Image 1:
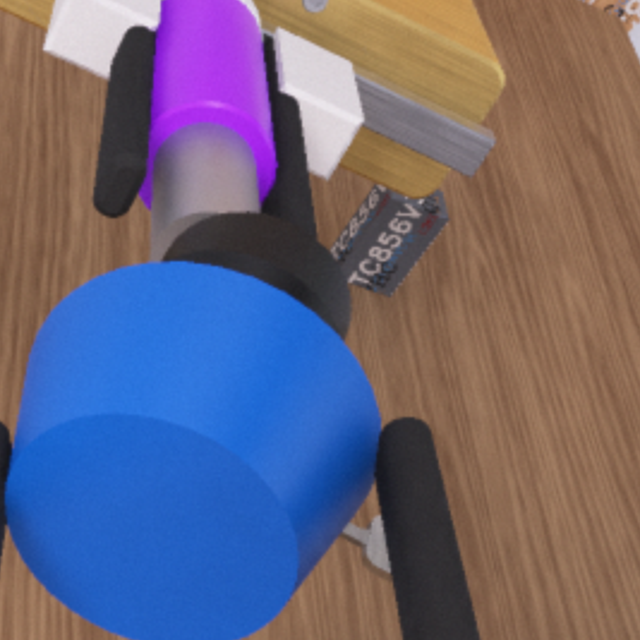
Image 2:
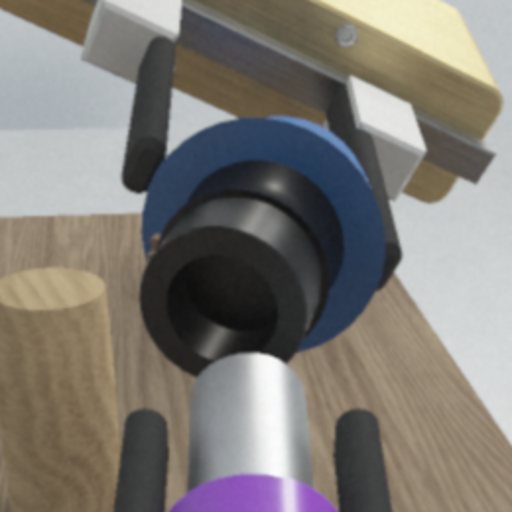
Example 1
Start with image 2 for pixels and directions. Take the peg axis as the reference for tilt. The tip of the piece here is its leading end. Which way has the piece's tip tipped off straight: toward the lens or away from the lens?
Toward the lens, by 7.2°.
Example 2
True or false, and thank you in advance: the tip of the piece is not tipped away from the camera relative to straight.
True
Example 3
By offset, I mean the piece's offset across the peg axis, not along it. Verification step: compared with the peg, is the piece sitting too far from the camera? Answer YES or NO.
NO
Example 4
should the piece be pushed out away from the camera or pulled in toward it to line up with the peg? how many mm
pushed out away from the camera, 6 mm
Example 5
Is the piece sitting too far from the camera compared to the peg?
No
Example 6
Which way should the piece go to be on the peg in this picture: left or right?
right
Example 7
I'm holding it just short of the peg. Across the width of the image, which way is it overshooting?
To the left.
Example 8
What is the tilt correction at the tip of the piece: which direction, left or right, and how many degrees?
Right, 13.7°
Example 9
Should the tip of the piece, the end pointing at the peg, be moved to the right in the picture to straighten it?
Yes
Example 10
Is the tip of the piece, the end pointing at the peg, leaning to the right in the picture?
No
